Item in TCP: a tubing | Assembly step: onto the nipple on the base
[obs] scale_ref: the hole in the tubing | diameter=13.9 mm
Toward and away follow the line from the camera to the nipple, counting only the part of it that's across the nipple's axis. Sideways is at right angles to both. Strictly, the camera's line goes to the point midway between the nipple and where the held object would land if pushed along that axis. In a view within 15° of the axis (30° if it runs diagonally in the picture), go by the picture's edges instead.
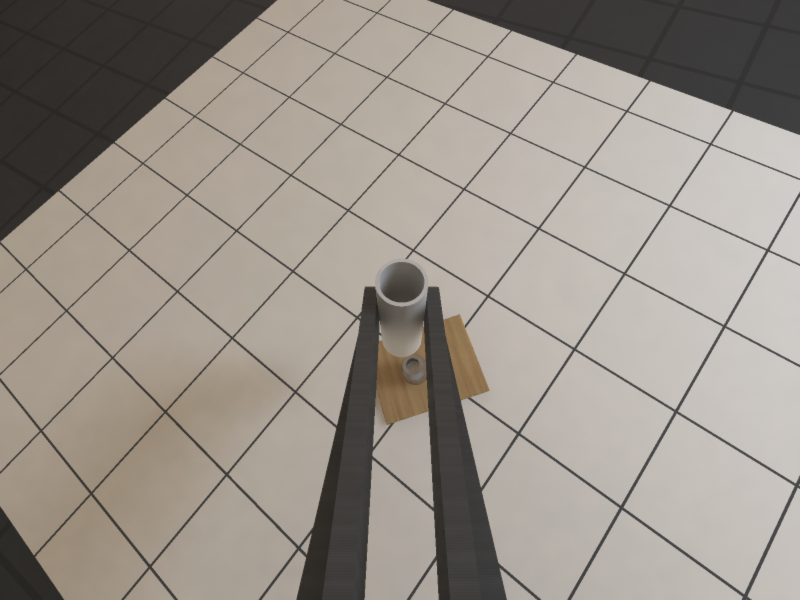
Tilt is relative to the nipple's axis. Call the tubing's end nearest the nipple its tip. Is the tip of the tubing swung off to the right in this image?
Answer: No.
